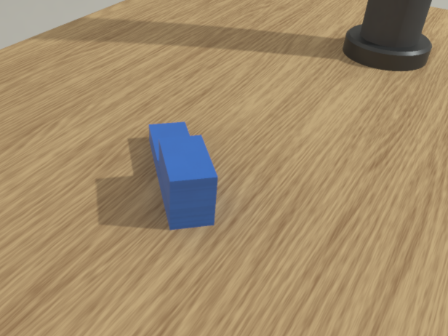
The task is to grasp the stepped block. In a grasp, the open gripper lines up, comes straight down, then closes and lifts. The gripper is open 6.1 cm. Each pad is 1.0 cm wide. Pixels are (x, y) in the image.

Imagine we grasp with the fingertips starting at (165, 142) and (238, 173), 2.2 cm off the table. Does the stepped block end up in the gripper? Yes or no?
No
